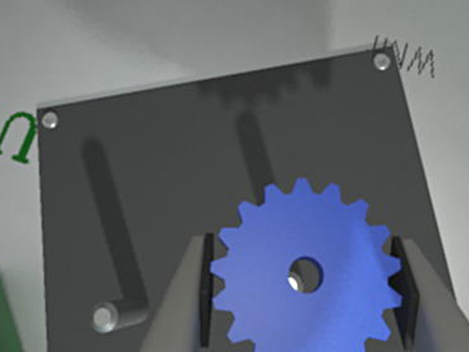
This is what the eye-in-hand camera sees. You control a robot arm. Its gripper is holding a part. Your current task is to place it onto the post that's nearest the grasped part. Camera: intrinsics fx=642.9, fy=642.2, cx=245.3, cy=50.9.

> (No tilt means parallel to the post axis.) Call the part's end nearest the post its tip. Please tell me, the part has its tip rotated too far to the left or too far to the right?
Too far to the left.
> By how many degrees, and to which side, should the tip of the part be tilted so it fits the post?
5° to the right
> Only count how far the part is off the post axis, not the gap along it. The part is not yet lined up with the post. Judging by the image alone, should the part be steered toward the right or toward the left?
Toward the left
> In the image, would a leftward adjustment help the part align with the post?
Yes
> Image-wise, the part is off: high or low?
High
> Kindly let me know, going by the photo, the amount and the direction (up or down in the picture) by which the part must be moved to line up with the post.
Down, 2.4 mm
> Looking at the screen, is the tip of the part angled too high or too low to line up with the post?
Too low
